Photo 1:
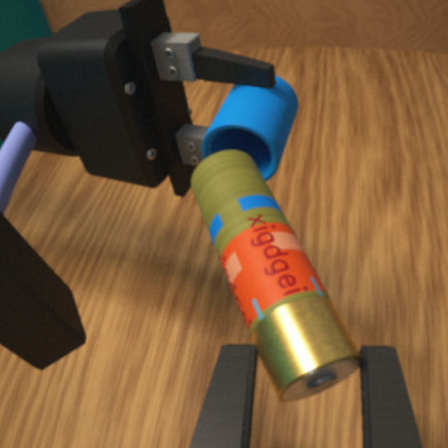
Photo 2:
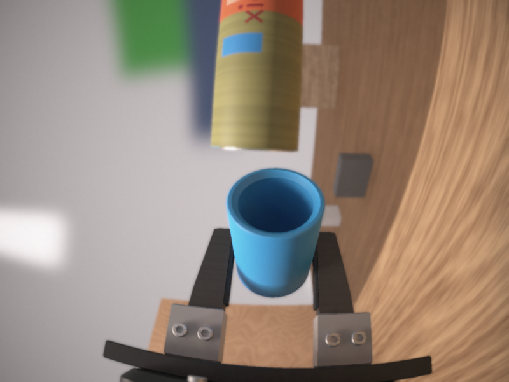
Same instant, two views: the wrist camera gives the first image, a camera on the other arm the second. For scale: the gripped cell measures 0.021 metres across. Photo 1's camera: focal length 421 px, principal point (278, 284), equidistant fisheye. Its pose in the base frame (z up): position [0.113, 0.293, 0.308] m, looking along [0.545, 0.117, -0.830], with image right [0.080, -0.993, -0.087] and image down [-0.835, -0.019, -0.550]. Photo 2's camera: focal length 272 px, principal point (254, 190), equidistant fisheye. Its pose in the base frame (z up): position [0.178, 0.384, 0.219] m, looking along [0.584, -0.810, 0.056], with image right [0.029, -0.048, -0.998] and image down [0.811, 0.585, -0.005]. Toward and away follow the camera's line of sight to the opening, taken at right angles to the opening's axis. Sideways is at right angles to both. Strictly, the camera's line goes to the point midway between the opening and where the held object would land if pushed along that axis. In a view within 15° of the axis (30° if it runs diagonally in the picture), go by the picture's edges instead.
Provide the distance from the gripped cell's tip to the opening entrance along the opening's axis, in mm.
16.2 mm

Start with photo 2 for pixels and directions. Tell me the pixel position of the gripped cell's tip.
(254, 149)

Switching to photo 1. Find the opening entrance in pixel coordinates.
(239, 156)

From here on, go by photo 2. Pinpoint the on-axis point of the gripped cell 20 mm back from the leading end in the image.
(259, 69)

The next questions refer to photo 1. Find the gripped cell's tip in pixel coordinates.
(223, 176)

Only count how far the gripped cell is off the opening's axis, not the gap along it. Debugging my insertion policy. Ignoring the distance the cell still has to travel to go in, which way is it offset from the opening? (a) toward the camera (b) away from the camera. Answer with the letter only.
a

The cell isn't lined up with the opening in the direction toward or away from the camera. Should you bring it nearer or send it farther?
Farther

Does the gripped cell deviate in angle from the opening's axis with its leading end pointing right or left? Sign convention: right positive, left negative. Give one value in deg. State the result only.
-32

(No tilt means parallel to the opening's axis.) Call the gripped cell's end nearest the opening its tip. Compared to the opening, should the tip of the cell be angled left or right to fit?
Right.

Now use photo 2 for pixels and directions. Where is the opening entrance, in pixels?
(275, 198)

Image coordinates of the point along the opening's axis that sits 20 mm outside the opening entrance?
(277, 137)

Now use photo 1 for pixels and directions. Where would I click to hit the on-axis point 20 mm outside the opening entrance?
(221, 197)

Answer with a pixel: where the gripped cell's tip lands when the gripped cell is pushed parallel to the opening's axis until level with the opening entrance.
(237, 144)

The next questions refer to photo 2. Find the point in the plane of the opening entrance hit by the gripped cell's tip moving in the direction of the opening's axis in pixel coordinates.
(256, 197)

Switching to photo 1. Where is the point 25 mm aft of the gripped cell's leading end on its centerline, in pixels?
(250, 234)
